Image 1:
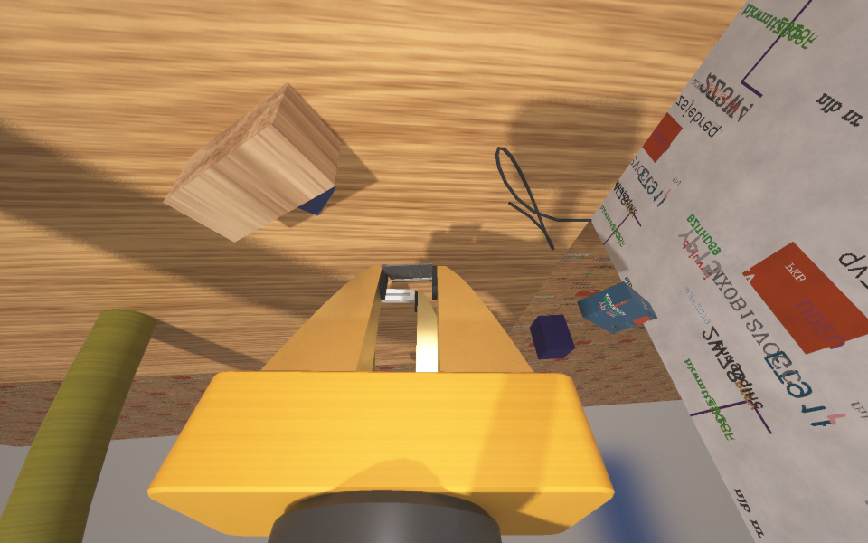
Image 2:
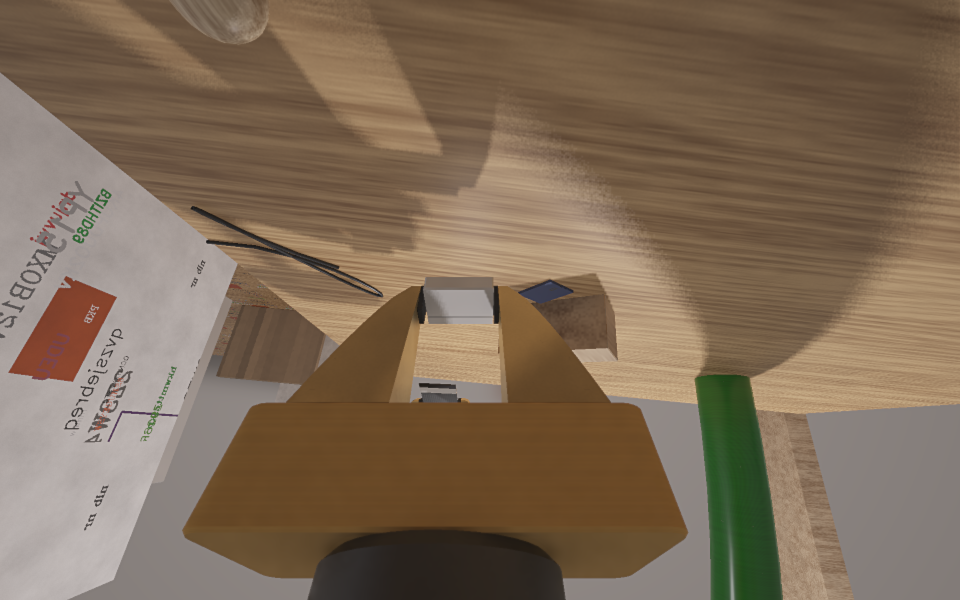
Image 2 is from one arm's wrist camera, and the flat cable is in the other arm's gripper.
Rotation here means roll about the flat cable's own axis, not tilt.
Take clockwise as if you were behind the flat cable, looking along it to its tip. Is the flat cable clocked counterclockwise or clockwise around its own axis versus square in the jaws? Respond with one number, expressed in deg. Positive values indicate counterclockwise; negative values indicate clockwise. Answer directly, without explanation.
3.4
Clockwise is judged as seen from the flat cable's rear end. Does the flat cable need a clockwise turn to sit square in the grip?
Yes
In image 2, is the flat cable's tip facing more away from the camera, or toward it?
Toward
